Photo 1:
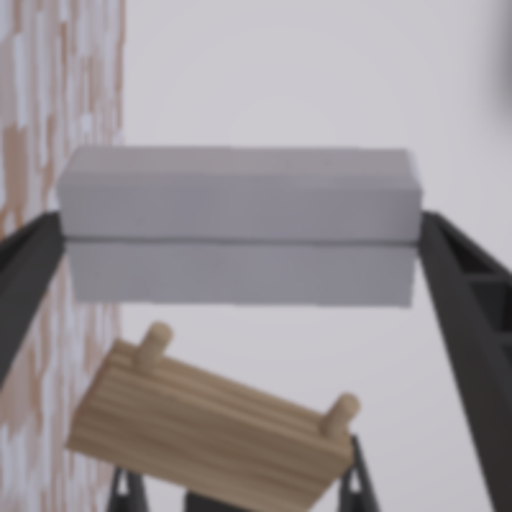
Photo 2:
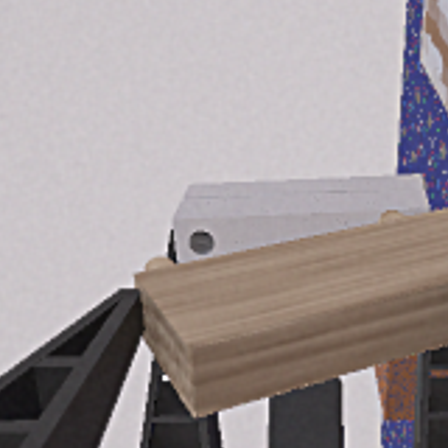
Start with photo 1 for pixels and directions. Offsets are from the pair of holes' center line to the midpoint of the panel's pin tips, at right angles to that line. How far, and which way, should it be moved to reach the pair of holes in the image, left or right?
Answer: 2.6 mm left
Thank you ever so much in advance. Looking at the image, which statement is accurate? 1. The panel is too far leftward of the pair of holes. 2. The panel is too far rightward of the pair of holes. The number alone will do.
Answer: 2
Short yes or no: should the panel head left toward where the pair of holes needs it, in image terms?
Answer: Yes
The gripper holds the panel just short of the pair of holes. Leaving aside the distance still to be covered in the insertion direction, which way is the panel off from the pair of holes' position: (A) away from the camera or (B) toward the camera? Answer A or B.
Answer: A
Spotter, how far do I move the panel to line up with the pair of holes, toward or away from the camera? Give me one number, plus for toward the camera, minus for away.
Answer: +13.1 mm
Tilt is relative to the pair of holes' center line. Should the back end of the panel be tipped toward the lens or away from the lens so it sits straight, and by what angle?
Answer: Toward the lens, 3°
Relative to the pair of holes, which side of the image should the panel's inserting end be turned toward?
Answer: Left
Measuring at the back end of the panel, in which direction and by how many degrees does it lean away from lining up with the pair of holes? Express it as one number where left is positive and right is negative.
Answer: +28°
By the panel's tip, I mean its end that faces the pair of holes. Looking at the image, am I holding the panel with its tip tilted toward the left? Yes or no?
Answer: No
